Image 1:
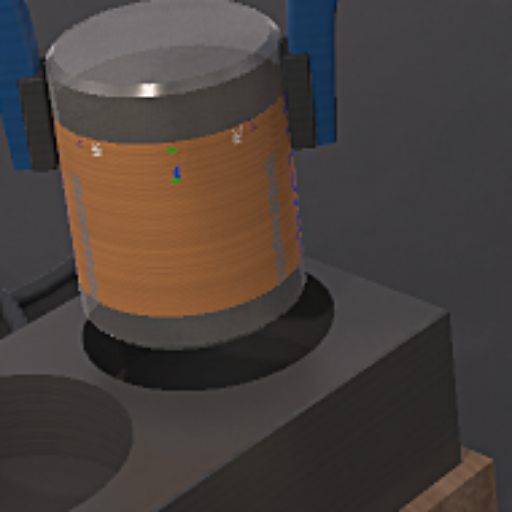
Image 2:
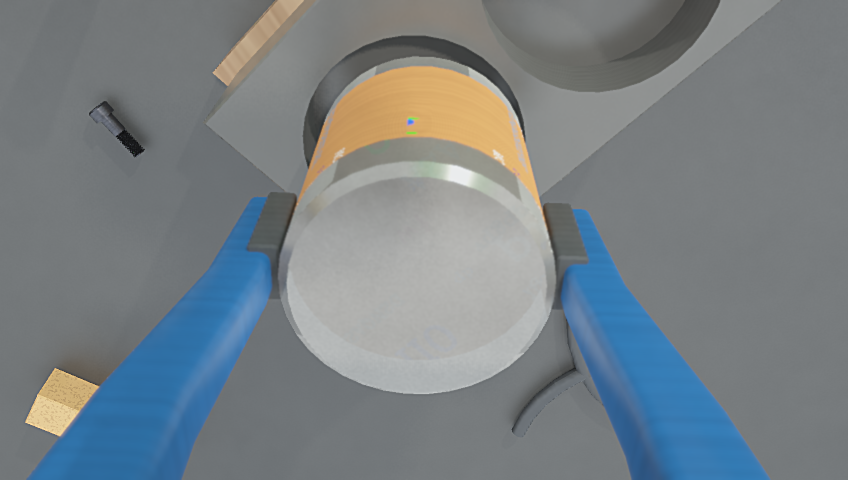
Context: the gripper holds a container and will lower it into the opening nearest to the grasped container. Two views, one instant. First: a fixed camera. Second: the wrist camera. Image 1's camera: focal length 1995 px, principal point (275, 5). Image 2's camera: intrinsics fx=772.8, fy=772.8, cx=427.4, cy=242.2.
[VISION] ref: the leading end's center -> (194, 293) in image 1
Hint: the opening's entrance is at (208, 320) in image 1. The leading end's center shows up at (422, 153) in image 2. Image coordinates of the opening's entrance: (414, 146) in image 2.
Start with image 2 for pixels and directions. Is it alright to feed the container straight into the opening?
Yes. It's lined up and straight, so guide it straight in.
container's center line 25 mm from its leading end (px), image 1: (182, 200)
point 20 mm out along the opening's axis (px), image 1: (198, 246)
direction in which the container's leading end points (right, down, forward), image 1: [0.10, 0.92, 0.37]
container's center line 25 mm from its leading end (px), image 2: (420, 196)
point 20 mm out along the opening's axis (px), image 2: (412, 177)
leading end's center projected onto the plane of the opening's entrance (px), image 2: (422, 141)
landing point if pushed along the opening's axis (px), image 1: (198, 324)
